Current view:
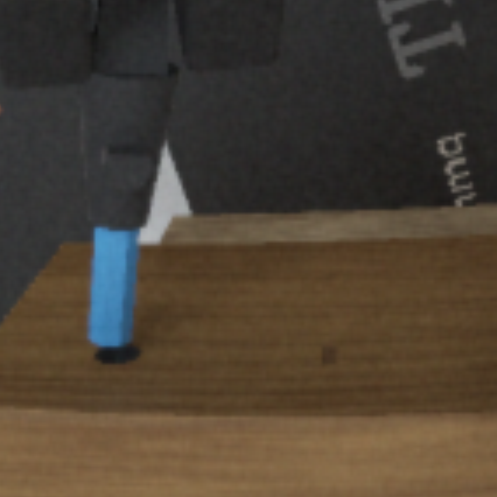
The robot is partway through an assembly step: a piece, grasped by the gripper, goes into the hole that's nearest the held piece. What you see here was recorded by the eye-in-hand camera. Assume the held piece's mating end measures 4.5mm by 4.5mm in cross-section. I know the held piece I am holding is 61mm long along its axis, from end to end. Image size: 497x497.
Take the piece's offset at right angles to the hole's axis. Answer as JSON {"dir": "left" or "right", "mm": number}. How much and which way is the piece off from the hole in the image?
{"dir": "left", "mm": 0.7}

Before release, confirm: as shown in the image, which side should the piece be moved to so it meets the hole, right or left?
Right

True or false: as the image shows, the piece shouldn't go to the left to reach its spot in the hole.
True

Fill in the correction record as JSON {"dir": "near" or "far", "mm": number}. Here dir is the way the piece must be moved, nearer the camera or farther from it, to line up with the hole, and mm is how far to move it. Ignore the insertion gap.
{"dir": "far", "mm": 1.9}

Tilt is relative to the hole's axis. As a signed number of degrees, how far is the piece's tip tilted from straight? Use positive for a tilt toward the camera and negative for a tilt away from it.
-3°

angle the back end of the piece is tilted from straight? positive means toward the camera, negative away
+3°

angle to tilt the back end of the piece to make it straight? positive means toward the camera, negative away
-3°

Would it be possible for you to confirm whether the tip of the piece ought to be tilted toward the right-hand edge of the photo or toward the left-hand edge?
It ought to be tilted toward the right-hand edge.

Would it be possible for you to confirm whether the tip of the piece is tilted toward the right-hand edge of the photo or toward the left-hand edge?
It is tilted toward the left-hand edge.

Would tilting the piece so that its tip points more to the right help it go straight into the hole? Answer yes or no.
yes
